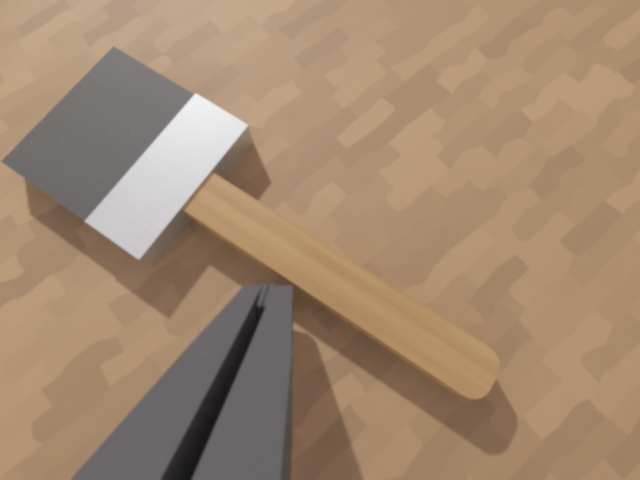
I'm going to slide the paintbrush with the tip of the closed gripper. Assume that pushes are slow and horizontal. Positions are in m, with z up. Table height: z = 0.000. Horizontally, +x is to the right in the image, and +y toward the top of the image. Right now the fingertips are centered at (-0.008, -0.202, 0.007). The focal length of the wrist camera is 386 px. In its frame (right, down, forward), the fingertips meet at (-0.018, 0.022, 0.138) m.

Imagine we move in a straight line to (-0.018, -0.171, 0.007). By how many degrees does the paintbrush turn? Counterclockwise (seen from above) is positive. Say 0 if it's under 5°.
13
